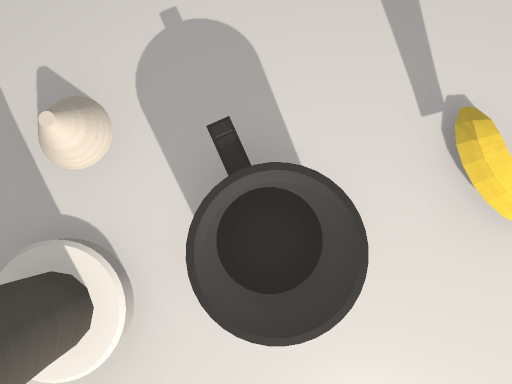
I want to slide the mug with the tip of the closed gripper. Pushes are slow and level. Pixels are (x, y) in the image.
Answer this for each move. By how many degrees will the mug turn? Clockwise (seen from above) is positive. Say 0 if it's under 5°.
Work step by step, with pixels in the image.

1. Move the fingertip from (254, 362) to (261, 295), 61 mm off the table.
Center of mass: (267, 234)
The line of the push goes through the center of mass.
That leaves almost no lever to turn it.
Answer: 0
